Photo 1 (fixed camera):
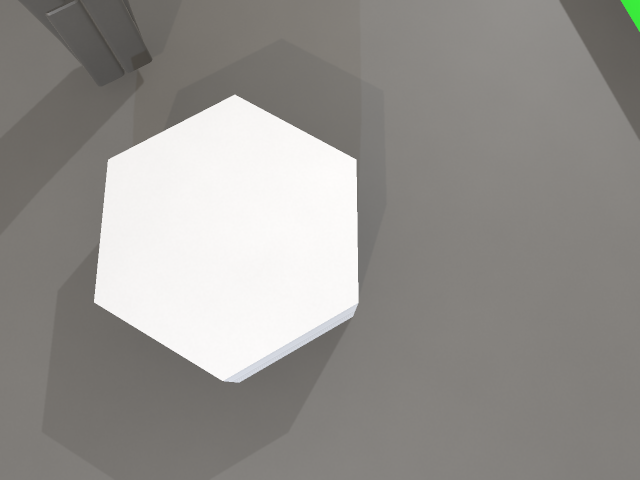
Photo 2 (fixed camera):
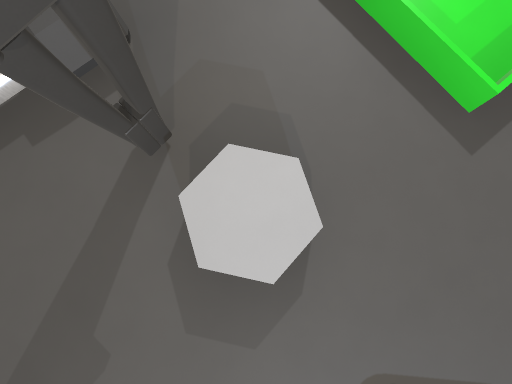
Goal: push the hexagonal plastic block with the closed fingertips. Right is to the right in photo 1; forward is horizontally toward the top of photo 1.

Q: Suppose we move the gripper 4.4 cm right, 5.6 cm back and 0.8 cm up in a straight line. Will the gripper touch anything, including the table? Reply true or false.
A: true
